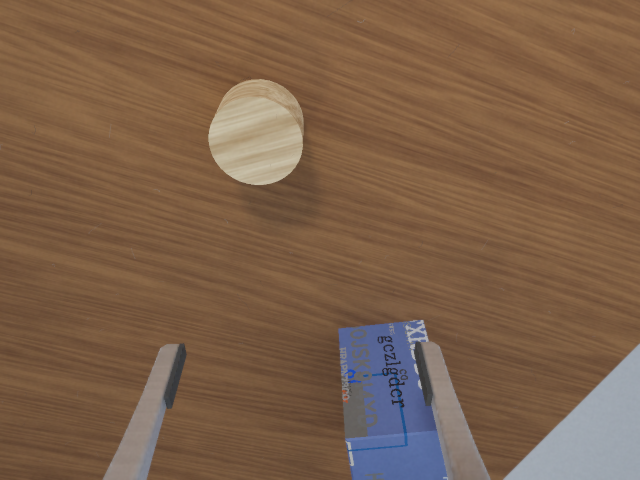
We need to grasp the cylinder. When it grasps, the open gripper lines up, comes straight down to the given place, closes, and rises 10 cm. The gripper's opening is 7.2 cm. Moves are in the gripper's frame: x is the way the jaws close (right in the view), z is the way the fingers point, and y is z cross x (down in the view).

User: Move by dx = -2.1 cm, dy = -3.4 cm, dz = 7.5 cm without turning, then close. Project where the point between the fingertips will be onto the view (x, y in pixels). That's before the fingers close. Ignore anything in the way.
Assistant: (249, 150)

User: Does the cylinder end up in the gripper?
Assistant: Yes

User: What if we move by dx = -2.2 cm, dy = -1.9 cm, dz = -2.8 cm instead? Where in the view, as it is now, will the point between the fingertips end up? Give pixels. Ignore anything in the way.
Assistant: (208, 378)

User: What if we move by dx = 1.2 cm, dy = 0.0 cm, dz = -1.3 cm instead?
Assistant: (338, 379)

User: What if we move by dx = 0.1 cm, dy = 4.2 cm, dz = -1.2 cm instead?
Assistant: (304, 460)

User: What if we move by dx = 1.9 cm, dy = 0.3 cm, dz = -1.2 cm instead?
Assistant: (364, 384)

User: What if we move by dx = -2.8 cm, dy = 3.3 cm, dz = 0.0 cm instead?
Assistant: (224, 415)

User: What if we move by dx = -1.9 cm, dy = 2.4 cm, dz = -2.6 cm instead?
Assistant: (237, 468)

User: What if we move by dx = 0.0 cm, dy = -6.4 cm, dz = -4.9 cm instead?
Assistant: (286, 293)
